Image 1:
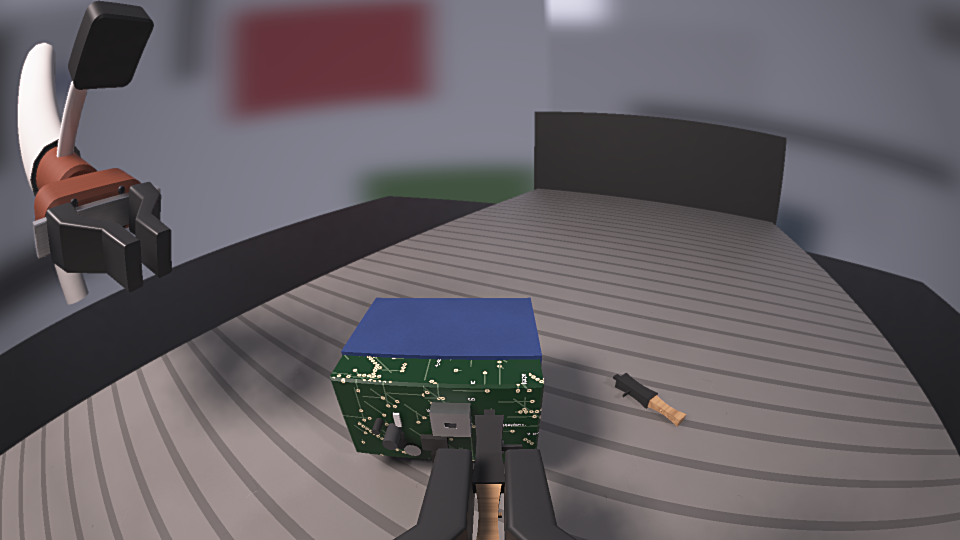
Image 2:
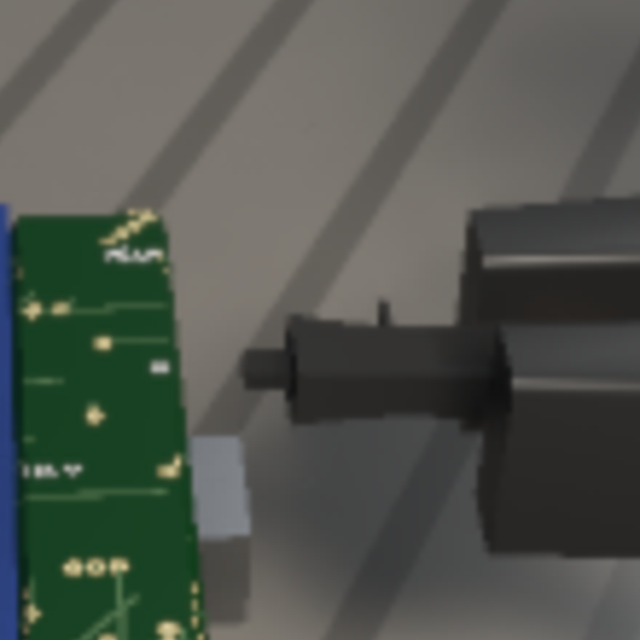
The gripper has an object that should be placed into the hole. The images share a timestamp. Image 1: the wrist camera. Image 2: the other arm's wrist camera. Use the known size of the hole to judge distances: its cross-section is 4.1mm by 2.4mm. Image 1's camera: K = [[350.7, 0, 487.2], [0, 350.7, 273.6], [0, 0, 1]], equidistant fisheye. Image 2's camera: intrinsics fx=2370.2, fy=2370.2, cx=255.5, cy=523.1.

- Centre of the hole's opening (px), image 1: [450, 425]
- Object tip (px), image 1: [489, 411]
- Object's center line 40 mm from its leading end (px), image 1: [488, 522]
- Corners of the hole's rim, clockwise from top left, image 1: [444, 423], [456, 423], [456, 428], [445, 427]
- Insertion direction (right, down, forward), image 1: [0.02, -0.38, 0.92]
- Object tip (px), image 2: [243, 369]
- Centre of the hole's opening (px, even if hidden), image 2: [243, 529]
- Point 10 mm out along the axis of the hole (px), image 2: [346, 525]
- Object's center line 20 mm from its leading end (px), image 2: [443, 372]
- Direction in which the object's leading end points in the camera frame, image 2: [-0.99, -0.01, -0.14]
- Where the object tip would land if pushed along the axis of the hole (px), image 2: [234, 369]
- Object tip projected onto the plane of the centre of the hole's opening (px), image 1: [489, 409]

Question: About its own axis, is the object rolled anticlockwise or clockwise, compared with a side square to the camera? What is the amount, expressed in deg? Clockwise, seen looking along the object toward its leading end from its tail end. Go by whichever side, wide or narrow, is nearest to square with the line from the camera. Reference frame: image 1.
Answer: Unclear from this view: probably between 23° clockwise and 12° anticlockwise. I'd look again from closer, or from another side.

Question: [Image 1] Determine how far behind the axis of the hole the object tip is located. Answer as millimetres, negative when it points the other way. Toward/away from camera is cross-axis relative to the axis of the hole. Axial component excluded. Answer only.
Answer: -10.0

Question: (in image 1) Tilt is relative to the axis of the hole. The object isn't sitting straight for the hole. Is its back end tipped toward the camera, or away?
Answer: Away

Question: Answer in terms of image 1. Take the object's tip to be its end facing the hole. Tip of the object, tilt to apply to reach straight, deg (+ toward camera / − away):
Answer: -4°

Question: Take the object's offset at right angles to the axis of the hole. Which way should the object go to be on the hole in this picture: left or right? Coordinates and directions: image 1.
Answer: left

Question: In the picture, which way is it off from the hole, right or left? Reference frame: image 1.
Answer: right

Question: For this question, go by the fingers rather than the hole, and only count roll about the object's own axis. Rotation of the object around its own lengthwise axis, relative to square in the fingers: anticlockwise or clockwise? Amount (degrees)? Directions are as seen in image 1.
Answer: Can't tell exactly from this view: probably between 10° clockwise and 25° anticlockwise. I'd look again from closer, or from another side.

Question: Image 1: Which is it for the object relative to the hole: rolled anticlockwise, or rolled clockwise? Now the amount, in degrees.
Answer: Can't tell exactly from this view: somewhere between 28° clockwise and 7° anticlockwise. I'd look again from closer, or from another side.
